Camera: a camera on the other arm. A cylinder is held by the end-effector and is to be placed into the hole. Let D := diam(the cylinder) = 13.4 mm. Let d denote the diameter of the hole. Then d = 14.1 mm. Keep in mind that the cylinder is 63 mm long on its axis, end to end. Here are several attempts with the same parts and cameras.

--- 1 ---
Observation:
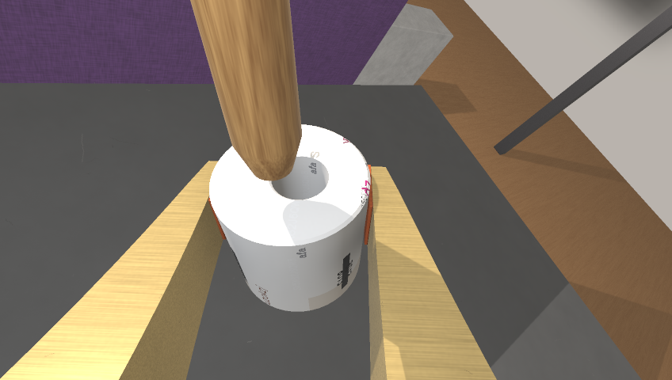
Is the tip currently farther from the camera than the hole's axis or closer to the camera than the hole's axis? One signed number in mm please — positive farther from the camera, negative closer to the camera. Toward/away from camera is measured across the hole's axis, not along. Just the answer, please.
-6
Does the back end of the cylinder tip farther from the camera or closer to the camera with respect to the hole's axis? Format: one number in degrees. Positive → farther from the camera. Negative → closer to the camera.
4
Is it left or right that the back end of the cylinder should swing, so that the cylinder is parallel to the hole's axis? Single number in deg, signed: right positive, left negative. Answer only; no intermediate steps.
0
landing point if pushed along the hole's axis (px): (278, 197)
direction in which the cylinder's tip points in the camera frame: [0.00, 0.68, 0.73]

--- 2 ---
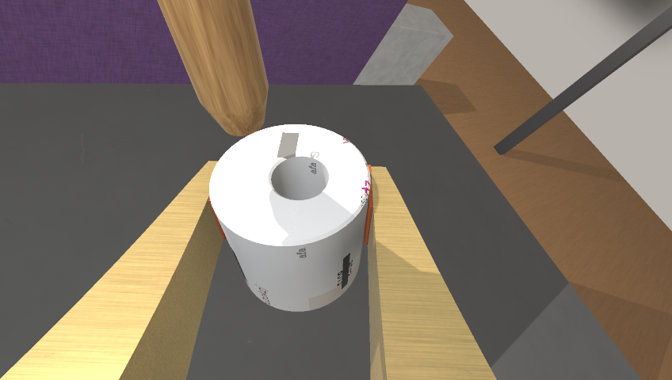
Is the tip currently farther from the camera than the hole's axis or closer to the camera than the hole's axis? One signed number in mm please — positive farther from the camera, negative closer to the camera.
3
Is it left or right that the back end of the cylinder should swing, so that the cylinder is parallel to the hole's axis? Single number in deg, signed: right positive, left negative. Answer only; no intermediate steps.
3
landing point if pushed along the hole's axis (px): (256, 172)
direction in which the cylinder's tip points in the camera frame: [0.04, 0.63, 0.78]

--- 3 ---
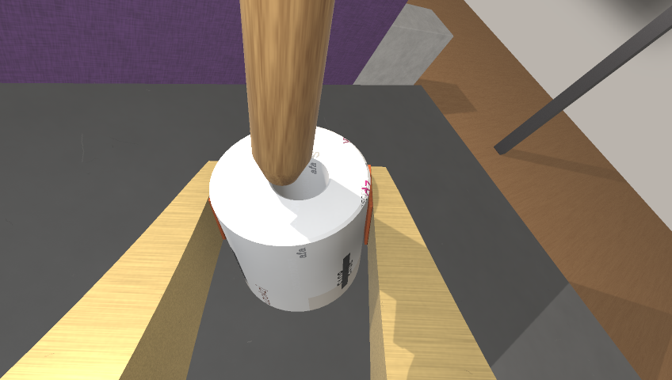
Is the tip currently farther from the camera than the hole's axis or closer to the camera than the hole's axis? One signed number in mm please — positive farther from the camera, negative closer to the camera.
1
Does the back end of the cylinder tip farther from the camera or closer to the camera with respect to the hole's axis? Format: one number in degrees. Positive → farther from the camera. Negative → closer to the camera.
-7
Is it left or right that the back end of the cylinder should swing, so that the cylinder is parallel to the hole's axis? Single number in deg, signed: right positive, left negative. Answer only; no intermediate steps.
-7
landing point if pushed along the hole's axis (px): (282, 173)
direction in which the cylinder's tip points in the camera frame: [-0.15, 0.55, 0.82]

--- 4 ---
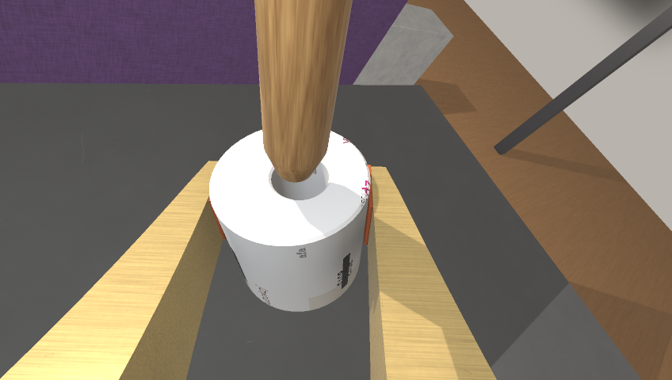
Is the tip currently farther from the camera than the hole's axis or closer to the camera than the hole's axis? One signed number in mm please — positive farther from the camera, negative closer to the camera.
-2
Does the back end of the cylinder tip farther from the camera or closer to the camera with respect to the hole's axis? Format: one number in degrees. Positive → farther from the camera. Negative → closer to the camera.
-5
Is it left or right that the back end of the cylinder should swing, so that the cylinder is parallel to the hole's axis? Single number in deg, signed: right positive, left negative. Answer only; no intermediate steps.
-6
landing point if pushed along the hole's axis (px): (296, 182)
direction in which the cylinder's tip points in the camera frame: [-0.13, 0.56, 0.82]

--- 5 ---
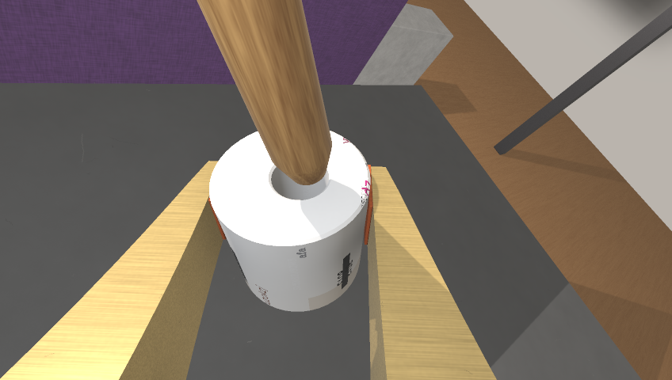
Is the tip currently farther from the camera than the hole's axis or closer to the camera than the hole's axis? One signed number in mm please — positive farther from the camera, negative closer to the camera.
-2
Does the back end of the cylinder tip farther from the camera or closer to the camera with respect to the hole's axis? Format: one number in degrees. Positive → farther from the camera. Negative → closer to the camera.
-5
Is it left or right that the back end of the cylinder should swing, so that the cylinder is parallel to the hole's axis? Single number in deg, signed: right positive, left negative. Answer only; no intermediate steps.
9
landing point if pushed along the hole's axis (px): (309, 181)
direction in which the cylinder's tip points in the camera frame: [0.13, 0.54, 0.83]

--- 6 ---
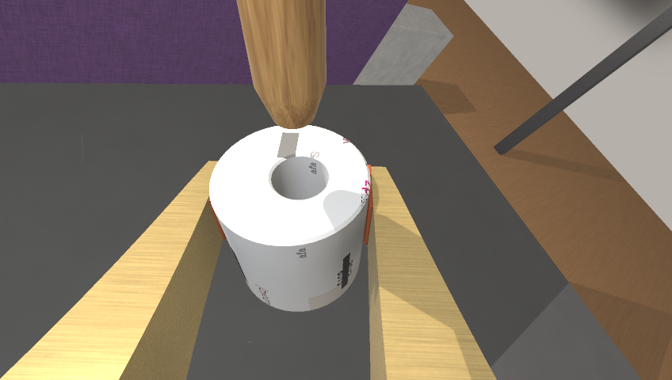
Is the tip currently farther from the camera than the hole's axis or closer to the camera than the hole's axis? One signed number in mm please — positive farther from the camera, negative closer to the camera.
0
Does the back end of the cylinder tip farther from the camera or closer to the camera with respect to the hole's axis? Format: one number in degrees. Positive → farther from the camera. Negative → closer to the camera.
0
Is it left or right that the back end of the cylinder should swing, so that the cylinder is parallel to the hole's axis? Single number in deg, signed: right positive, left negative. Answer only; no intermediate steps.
0
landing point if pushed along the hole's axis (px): (300, 175)
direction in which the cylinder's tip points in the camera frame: [-0.01, 0.63, 0.78]

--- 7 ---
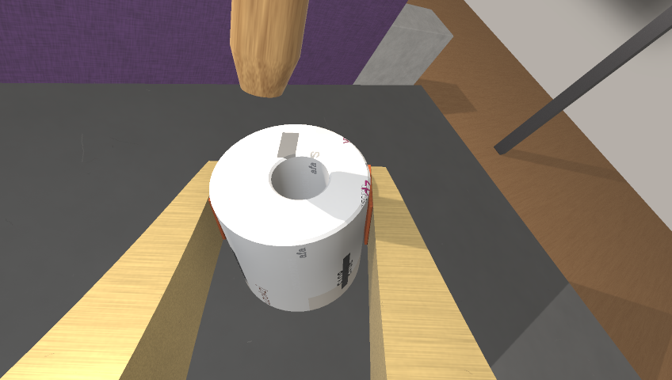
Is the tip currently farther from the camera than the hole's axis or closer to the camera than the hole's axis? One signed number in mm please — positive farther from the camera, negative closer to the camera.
7
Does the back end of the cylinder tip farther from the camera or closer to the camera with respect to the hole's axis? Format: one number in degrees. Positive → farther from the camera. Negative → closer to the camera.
13
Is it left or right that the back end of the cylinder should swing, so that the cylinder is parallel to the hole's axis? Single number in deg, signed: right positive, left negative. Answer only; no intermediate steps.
-15
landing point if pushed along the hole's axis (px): (274, 159)
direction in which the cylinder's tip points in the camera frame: [-0.22, 0.80, 0.56]

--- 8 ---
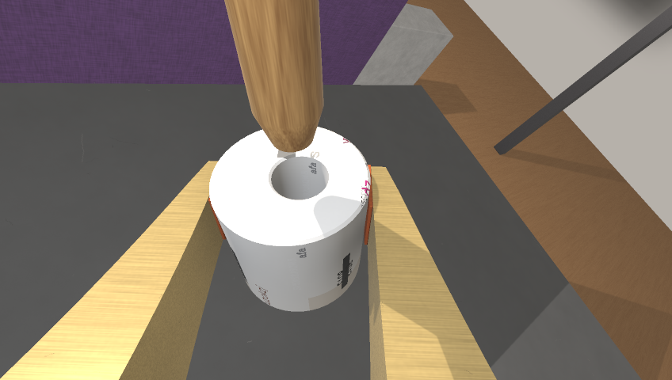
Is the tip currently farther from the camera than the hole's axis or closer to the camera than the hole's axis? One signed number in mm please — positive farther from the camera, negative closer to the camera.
-3
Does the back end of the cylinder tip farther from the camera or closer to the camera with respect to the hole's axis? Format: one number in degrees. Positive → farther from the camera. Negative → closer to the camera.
1
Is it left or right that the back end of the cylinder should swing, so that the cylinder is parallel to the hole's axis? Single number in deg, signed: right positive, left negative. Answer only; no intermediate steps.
1
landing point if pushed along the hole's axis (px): (298, 185)
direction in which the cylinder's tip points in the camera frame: [0.01, 0.65, 0.76]
